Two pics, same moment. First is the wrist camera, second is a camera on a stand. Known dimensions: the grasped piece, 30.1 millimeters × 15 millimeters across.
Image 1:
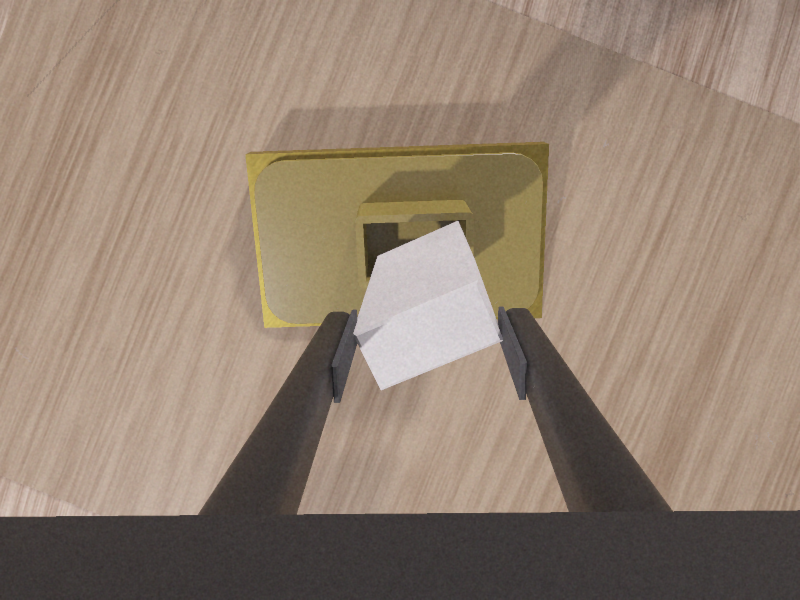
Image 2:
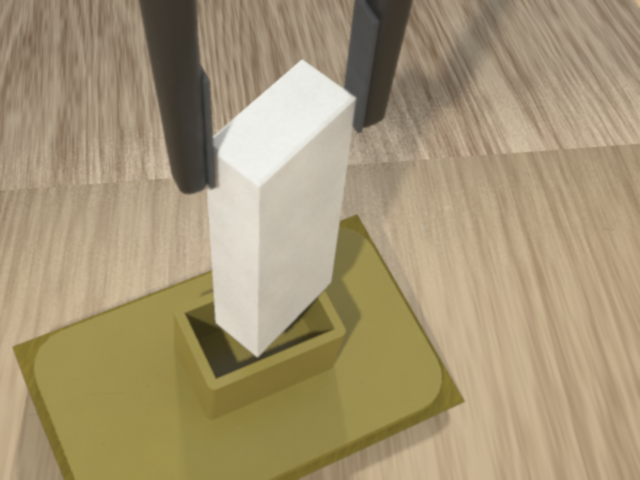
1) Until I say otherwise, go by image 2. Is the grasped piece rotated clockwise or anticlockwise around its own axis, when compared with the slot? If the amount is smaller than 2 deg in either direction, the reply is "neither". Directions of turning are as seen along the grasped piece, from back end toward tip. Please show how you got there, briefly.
Across its tip, its midline runs from (255, 288) to (292, 318)
Matched to the slot, that would run from (263, 283) to (285, 323)
So it's rolled about 23° anticlockwise
Answer: anticlockwise
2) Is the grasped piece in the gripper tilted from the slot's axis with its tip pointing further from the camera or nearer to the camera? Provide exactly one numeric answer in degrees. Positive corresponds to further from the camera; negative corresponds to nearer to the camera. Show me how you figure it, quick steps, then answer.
If it were straight, the grasped piece would be seen about 25° from end-on
It's seen about 27° from end-on
Its back end leans 27 - 25 = 2° further from the camera, so its tip points nearer to the camera
Answer: -2
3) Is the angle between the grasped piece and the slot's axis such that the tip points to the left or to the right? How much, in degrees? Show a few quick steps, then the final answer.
Tip at (274, 303)
50 mm back along its center line: (278, 206)
If it were straight, that would be at (291, 211)
The difference has a component of 14.4 px to the left
At about 4.33 px/mm, that's 14.4 / 4.33 = 3.3 mm
Its back end leans asin(3.3 / 50) = 4° that way, so its tip points to the right
Answer: right, 4 deg
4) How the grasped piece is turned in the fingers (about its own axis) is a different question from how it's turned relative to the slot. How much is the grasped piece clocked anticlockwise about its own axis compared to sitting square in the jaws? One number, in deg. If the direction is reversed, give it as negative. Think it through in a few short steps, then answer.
Across its tip, its midline runs from (255, 288) to (292, 318)
Square in the fingers, that would run from (263, 283) to (285, 323)
So it's rolled about 23° anticlockwise
Answer: 23
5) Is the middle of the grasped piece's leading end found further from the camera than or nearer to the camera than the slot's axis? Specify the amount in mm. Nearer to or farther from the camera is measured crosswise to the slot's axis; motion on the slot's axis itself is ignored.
further, 1.8 mm
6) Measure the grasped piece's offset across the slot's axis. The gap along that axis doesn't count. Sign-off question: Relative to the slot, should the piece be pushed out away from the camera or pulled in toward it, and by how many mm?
In toward the camera, 1.8 mm
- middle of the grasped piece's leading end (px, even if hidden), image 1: (426, 257)
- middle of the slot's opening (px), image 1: (415, 251)
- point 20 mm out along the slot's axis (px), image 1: (417, 266)
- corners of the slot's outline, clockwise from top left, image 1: (362, 223), (466, 219), (466, 277), (366, 281)
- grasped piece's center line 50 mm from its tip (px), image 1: (427, 296)
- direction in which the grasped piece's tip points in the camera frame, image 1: [0.03, -0.28, 0.96]
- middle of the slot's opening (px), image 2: (260, 321)
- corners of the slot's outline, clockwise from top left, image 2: (184, 312), (301, 266), (335, 329), (215, 379)
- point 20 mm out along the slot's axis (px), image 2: (265, 289)
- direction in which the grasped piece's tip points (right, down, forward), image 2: [-0.06, 0.50, 0.86]
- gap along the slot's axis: 8.9 mm
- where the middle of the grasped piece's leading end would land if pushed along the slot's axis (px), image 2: (271, 316)
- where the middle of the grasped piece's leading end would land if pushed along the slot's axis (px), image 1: (425, 251)
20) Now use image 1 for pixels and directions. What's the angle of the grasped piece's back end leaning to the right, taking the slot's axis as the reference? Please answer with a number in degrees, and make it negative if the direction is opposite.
-3
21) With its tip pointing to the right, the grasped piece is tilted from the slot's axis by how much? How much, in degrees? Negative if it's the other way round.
3
